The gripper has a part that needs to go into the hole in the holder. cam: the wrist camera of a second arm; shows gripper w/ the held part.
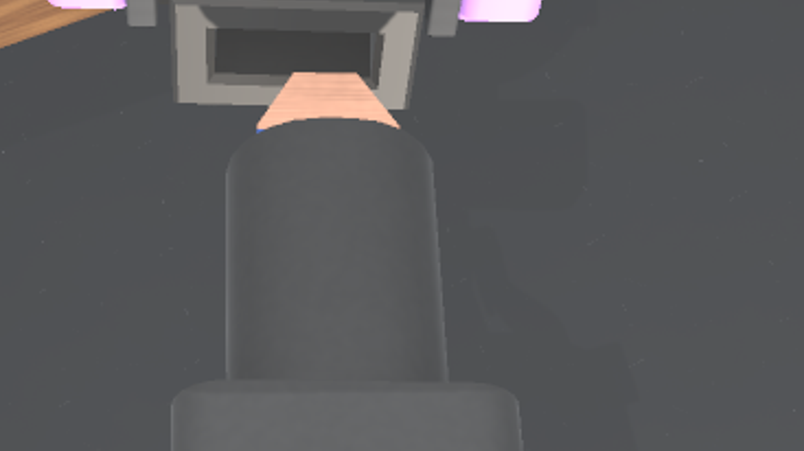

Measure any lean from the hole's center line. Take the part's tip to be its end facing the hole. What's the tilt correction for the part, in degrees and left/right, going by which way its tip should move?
1.8° right
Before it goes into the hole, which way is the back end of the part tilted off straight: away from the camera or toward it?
The back end is tilted 1.8° away from the camera.
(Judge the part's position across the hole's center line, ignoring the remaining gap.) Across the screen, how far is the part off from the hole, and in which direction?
2.1 mm to the right
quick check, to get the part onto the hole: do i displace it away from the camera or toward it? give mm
toward the camera, 1.7 mm
